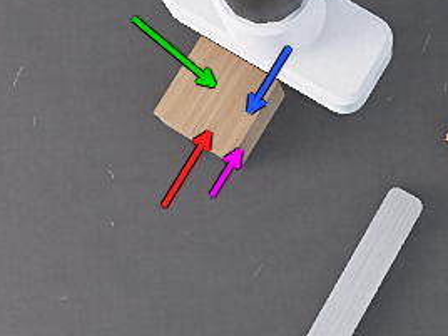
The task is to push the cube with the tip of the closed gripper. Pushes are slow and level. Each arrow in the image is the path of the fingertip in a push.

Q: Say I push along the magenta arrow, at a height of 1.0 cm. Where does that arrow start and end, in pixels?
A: From (212, 194) to (238, 151)

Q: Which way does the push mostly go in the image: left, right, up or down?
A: up

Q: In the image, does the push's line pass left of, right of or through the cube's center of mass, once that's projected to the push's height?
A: Right of it

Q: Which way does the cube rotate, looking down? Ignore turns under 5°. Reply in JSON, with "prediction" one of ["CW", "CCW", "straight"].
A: {"prediction": "CCW"}
